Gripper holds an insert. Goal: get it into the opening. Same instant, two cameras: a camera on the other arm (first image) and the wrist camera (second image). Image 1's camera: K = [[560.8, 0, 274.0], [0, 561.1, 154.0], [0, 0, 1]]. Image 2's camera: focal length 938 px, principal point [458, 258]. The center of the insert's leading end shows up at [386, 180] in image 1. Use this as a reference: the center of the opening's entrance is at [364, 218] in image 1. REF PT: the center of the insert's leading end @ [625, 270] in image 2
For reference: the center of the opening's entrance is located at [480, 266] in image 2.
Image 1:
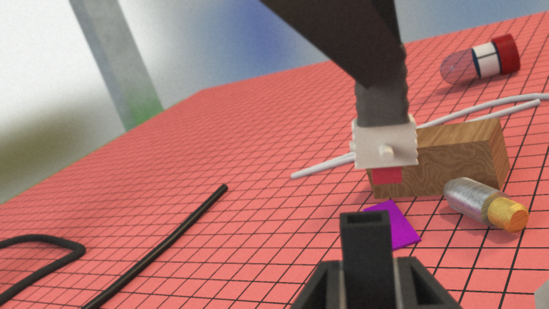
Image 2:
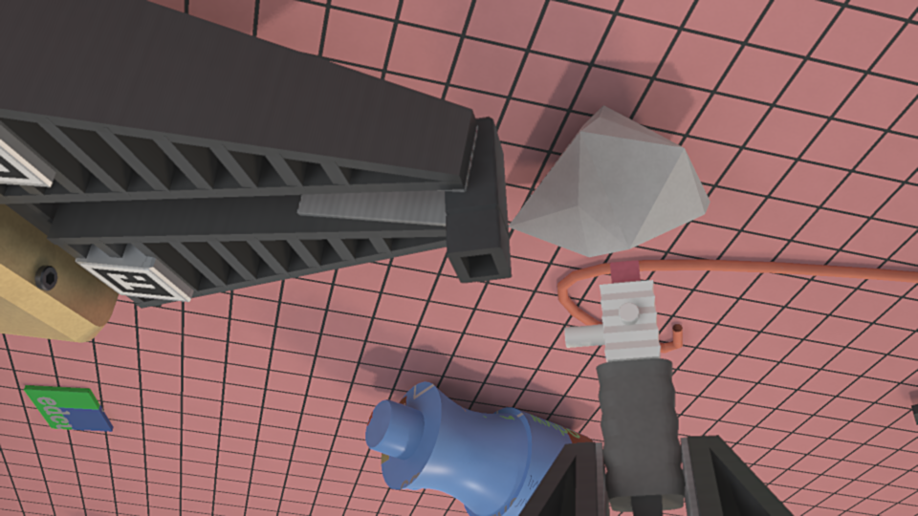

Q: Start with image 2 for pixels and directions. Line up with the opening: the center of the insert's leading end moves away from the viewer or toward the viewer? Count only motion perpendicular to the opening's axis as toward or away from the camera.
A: toward
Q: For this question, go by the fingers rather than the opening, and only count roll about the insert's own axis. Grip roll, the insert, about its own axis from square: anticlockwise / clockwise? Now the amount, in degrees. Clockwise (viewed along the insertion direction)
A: 0°
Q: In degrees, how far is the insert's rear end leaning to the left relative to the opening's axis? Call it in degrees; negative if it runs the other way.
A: 2
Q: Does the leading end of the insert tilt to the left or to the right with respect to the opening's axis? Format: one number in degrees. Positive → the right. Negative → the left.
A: 2
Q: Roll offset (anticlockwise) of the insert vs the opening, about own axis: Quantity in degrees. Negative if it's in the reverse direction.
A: 0
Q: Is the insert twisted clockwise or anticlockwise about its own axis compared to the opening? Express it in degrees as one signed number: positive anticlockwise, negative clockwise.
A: 0
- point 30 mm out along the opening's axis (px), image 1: [354, 92]
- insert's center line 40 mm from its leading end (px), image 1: [376, 30]
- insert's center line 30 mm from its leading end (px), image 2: [642, 460]
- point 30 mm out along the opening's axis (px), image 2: [490, 458]
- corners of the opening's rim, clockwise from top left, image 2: [460, 257], [491, 253], [499, 274], [469, 278]
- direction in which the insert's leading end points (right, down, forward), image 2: [-0.01, -0.90, 0.43]
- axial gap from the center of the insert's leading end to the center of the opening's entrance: 0.06 cm
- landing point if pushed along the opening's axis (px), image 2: [624, 267]
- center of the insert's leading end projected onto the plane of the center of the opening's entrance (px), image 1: [387, 182]
